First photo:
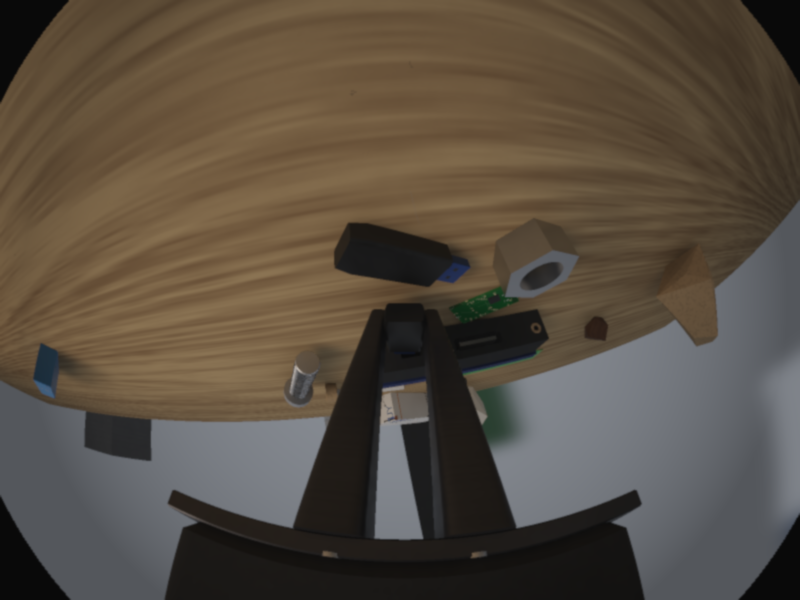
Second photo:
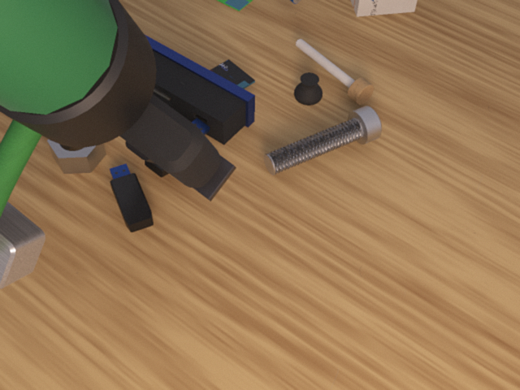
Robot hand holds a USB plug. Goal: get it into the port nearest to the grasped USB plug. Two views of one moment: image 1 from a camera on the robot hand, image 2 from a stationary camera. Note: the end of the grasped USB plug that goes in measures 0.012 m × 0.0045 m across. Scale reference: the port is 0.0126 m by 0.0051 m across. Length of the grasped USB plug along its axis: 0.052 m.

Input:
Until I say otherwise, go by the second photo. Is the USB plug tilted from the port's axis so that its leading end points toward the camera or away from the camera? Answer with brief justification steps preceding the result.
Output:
If it were straight, the USB plug would be seen about 60° from end-on
It's seen about 58° from end-on
Its rear end leans 60 - 58 = 2° toward the camera, so its leading end points away from the camera
Answer: Away
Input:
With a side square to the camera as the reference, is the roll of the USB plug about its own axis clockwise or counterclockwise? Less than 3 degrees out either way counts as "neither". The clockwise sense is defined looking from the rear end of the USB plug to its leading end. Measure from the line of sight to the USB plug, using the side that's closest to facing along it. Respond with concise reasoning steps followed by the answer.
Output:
Across its leading end, its midline runs from (196, 119) to (209, 129)
Square to the camera, that would run from (197, 117) to (208, 130)
So it's rolled about 23° counterclockwise
Answer: Counterclockwise
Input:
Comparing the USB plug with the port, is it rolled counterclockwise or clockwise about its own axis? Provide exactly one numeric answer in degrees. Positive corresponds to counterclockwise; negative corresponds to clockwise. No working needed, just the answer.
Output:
-10
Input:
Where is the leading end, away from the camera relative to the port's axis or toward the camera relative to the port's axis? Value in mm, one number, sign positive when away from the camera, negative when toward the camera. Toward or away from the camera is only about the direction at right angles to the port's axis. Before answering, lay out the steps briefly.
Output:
The second photo: leading end at (203, 124), port at (200, 118)
The first photo: leading end at (404, 350), port at (411, 353)
Let g be the gap along the axis, d the offset away from the second photo's camera, and s the offset downward in the second photo
s ≈ 4.2 mm
In the second photo it looks 1.1 mm out along the axis: 0.86 g + 0.5 d = 1.1
In the first photo it looks 1.1 mm out along the axis: 0.33 g + 0.9 d + 0.27 s = 1.1
Solving: g = 1.7 mm, d = -0.6 mm
Answer: -0.6
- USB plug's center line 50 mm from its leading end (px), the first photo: (404, 314)
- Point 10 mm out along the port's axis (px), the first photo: (412, 347)
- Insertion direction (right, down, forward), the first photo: [-0.01, 0.50, 0.86]
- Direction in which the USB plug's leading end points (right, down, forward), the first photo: [0.00, 0.47, 0.88]
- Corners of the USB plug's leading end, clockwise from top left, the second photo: (196, 117), (210, 127), (209, 131), (196, 121)
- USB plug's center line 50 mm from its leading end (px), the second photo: (155, 166)
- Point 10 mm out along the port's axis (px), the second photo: (191, 127)
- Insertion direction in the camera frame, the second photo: [0.61, -0.63, 0.49]
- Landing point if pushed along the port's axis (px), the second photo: (204, 122)
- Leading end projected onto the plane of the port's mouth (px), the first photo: (404, 351)
